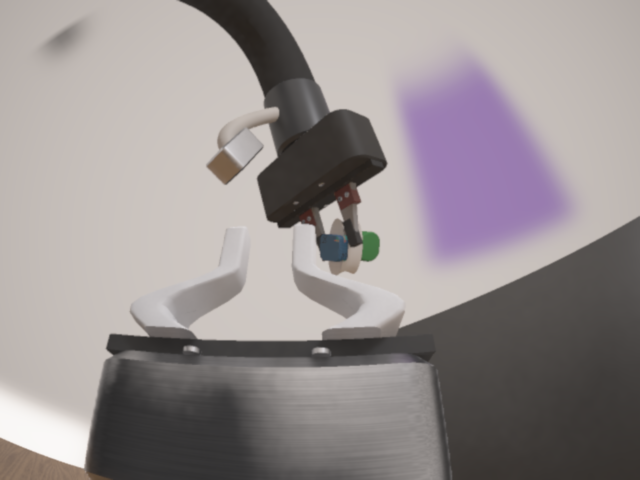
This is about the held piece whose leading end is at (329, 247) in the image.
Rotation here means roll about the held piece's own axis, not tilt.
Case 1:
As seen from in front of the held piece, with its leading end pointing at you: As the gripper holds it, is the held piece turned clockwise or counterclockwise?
Clockwise

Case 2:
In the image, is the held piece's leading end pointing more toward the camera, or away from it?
Toward
